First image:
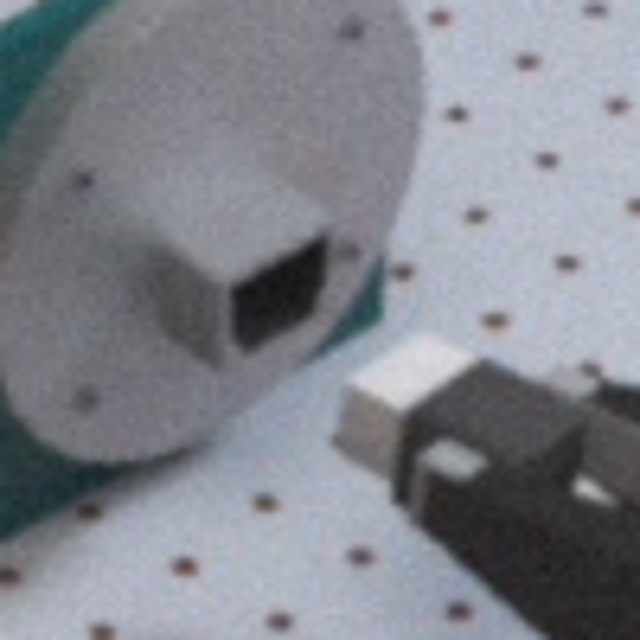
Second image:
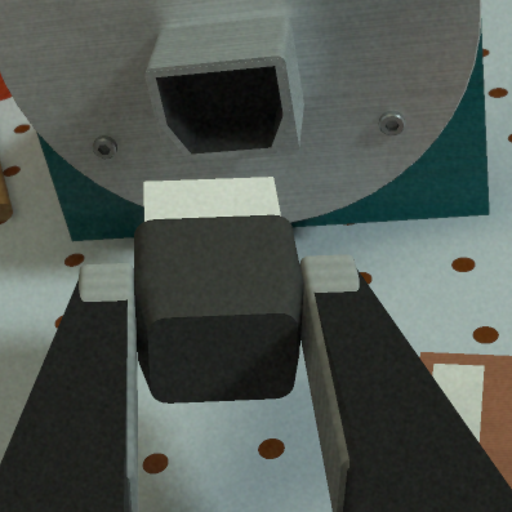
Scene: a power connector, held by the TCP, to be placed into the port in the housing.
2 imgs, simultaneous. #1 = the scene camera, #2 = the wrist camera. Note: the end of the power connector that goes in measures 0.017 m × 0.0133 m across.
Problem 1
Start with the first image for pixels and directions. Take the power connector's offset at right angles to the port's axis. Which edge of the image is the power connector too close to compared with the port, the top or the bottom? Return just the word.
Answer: bottom
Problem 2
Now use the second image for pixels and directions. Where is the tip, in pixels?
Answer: (208, 218)
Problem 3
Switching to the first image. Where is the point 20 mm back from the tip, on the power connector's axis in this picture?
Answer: (501, 462)
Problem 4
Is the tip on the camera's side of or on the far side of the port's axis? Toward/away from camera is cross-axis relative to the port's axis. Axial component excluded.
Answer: far side
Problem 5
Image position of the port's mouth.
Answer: (278, 298)
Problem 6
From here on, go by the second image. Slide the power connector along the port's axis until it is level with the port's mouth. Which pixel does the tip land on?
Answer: (225, 139)
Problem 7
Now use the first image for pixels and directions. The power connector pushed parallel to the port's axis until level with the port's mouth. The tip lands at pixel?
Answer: (276, 327)
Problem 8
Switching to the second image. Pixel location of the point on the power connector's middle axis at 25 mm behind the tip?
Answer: (221, 347)
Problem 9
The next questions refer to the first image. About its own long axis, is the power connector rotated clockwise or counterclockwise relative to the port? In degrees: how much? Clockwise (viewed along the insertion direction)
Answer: clockwise, 10°
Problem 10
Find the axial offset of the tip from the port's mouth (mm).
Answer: 19.4 mm
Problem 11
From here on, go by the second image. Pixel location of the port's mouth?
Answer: (222, 112)
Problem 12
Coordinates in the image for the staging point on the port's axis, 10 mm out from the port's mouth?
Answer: (214, 150)
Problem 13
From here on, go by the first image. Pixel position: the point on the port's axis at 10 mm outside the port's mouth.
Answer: (330, 334)
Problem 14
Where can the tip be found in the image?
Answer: (376, 398)
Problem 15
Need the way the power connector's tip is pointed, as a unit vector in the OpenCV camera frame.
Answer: [-0.78, -0.43, 0.45]
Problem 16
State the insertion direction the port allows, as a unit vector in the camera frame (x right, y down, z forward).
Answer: [-0.65, -0.52, 0.55]
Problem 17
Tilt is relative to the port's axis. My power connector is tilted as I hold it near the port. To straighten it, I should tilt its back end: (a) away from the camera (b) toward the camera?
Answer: b
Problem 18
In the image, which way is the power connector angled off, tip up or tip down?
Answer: Tip down
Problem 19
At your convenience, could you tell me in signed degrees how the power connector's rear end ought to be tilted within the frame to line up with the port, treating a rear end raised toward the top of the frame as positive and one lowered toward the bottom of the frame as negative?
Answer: -8°
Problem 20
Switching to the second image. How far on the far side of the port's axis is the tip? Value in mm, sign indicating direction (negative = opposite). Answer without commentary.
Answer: 4.5
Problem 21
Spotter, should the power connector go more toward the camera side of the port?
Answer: Yes
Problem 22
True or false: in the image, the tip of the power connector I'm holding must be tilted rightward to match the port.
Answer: True
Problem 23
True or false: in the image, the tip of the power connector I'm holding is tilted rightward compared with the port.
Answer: False
